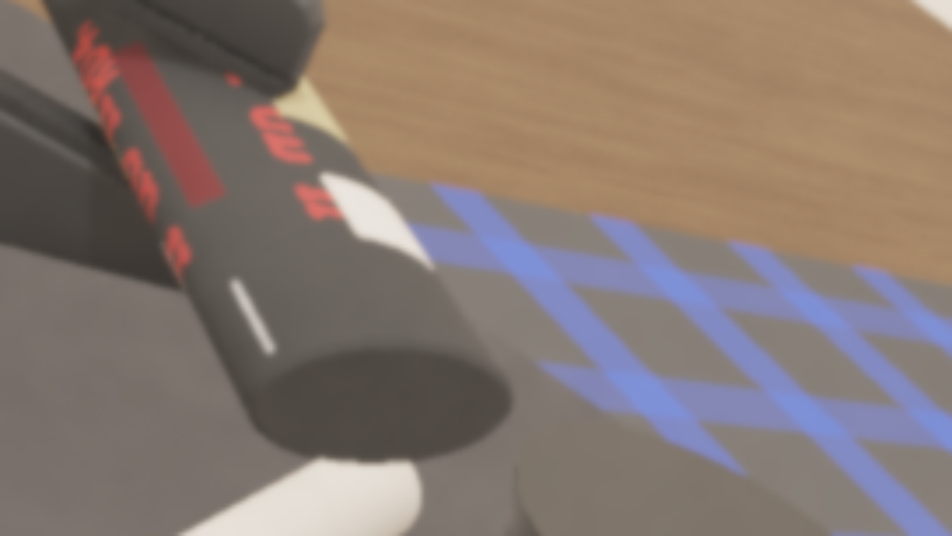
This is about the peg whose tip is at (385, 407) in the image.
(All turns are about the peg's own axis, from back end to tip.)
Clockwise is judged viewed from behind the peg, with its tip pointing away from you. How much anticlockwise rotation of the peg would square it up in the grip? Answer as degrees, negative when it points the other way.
8.0
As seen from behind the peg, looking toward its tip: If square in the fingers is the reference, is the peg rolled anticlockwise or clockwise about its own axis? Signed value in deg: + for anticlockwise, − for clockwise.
-8.0
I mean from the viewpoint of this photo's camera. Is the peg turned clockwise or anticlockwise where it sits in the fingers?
anticlockwise
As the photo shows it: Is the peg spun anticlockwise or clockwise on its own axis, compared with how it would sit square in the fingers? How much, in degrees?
anticlockwise, 8.0 deg
